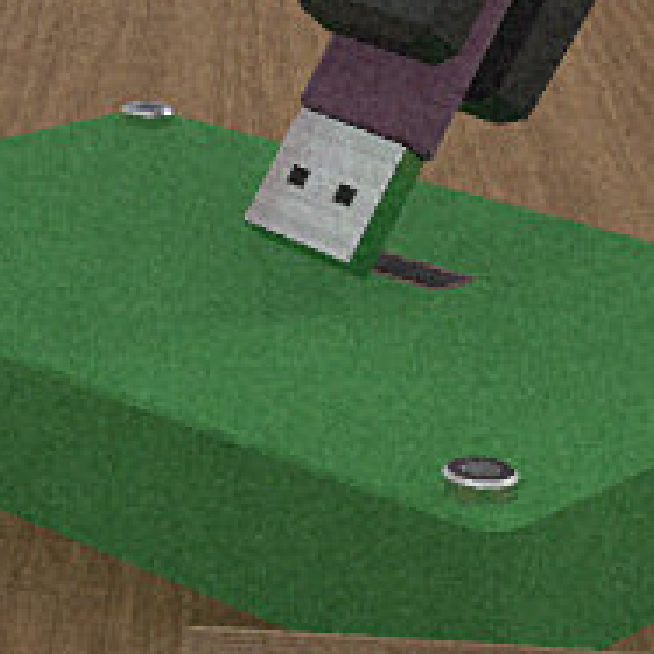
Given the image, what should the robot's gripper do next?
Swing the held part's rear end 23 degrees to the left and 25 degrees toward the viewer, pivoting on its bottom. Roll it 4 degrees clockwise, as seen from its rear end. Move the held part 9 mm to the right and 11 mm away from the viewer. Then push it straight in.
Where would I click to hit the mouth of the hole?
(399, 268)
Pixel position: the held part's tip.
(303, 251)
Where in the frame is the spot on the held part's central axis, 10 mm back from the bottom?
(353, 152)
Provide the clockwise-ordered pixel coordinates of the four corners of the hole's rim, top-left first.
(332, 257), (363, 248), (467, 278), (436, 288)
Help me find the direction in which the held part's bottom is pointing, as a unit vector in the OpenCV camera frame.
[-0.46, 0.85, -0.25]
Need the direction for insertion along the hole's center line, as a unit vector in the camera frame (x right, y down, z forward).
[-0.04, 0.99, 0.14]
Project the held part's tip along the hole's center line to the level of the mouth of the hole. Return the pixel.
(301, 297)
